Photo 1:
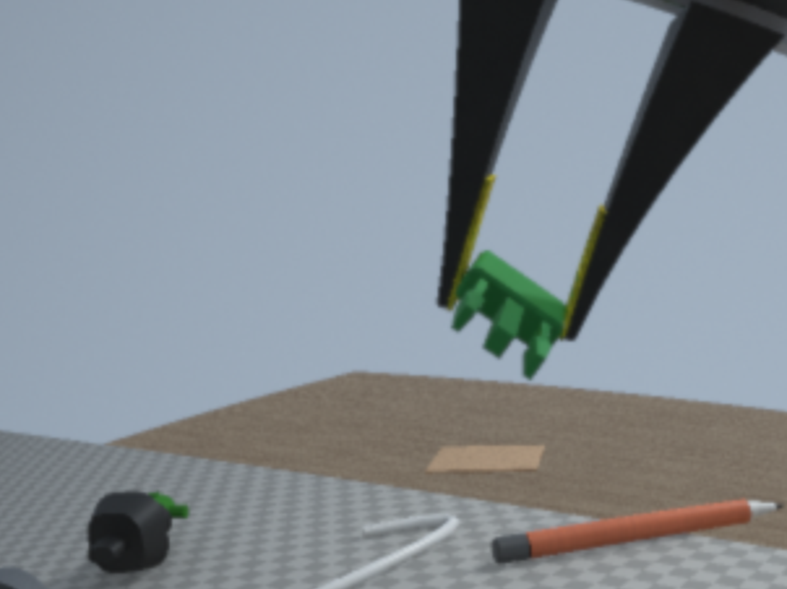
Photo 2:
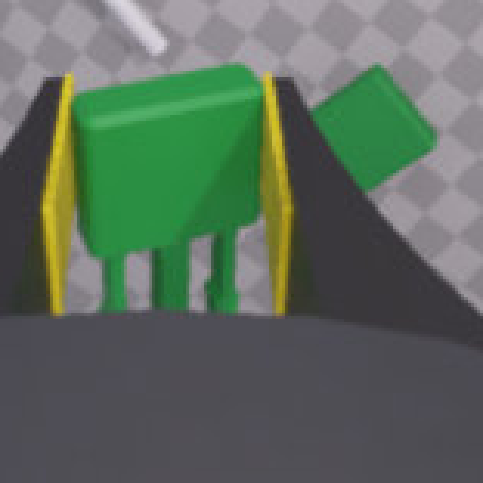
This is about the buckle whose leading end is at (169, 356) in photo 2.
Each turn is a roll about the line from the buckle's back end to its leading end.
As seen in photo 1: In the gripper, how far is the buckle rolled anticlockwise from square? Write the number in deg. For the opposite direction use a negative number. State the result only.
-20

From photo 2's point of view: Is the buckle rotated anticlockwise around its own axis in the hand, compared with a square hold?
Yes

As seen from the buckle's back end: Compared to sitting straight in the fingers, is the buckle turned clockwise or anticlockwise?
Anticlockwise

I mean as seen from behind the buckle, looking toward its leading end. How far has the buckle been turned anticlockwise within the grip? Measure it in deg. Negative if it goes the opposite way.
20

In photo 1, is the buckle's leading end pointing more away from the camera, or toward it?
Toward
